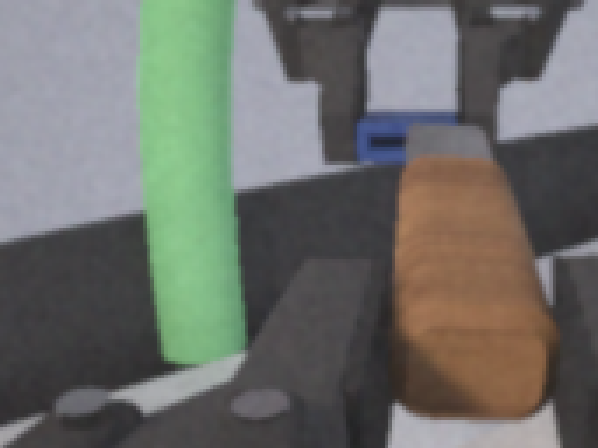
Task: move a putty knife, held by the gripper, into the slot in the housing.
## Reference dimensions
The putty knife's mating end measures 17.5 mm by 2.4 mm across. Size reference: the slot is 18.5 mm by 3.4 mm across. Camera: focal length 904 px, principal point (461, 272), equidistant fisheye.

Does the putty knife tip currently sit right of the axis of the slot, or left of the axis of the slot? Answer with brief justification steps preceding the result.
Leading end at (444, 127), slot at (407, 143)
Gap along the axis ≈ 11.3 mm
Pushed straight in, it lands at (444, 122)
Its miss has a component of 37.1 px right
Scale that way ≈ 4.02 px/mm
Offset = 37.1 / 4.02 = 9.2 mm
Answer: Right

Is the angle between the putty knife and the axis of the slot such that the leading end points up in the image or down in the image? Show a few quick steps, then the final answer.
Leading end at (444, 127)
50 mm back along its center line: (452, 185)
If it were straight, that would be at (445, 158)
The difference has a component of 27.6 px down in the image
At about 5.4 px/mm, that's 27.6 / 5.4 = 5.1 mm
Its rear end leans asin(5.1 / 50) = 6° that way, so its leading end points up in the image
Answer: Up

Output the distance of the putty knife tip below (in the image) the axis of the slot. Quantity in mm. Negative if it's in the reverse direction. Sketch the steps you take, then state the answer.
Leading end at (444, 127), slot at (407, 143)
Gap along the axis ≈ 11.3 mm
Pushed straight in, it lands at (444, 122)
Its miss has a component of 20.7 px up in the image
Scale that way ≈ 3.98 px/mm
Offset = 20.7 / 3.98 = 5.2 mm
Answer: -5.2

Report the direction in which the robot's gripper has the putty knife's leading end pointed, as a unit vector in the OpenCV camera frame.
[-0.05, -0.37, 0.93]
